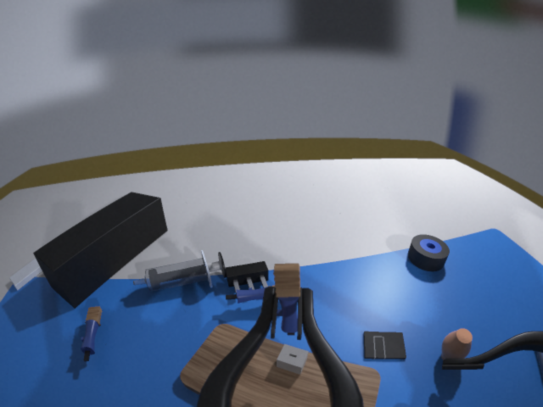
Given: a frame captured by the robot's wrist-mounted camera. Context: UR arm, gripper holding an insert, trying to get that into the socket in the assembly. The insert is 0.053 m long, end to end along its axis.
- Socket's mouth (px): (292, 355)
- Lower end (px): (291, 334)
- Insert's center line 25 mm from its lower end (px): (289, 307)
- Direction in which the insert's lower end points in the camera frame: [0.09, 0.89, 0.44]
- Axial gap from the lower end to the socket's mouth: 20.5 mm
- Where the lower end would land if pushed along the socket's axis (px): (289, 352)
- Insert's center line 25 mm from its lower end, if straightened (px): (293, 307)
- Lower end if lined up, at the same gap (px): (294, 338)

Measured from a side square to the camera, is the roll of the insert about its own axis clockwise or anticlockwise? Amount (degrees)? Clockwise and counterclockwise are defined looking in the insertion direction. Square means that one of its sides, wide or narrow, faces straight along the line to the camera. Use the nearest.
Hard to tell from this view: somewhere between 32 degrees clockwise and 10 degrees anticlockwise. A closer look or another angle would help.

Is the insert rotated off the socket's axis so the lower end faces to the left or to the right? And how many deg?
5 degrees right

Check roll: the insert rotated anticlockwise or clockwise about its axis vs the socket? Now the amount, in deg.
Can't tell exactly from this view: somewhere between 7 degrees anticlockwise and 49 degrees anticlockwise. A closer look or another angle would help.

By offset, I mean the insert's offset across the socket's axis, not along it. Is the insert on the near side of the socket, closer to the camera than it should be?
No

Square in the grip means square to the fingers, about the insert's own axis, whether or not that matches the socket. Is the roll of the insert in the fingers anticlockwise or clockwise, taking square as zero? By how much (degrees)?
Unclear from this view: somewhere between 21 degrees clockwise and 21 degrees anticlockwise. A closer look or another angle would help.
